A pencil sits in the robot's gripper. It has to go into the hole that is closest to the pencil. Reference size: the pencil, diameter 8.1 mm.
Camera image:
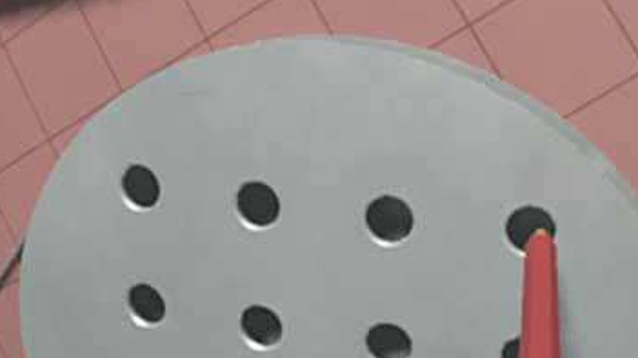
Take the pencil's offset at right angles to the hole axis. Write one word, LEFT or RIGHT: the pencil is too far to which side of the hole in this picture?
RIGHT
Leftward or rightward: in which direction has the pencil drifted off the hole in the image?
Rightward
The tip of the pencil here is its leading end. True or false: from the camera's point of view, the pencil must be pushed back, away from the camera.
True
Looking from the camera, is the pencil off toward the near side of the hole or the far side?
Near side
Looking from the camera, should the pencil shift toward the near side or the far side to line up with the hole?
Far side
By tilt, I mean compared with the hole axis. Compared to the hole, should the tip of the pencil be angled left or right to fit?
Right.
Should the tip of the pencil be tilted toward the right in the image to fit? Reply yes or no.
yes
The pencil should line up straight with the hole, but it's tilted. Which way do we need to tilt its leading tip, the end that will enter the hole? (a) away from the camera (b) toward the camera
a
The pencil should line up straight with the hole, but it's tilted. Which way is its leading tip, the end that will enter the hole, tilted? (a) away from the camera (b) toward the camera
b
